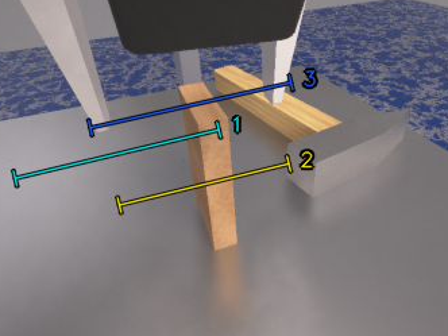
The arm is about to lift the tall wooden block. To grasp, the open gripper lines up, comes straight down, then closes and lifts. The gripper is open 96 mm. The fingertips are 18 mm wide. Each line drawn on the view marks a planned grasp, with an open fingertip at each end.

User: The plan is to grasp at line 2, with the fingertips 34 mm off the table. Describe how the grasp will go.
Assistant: It's held firmly, and lifts cleanly.
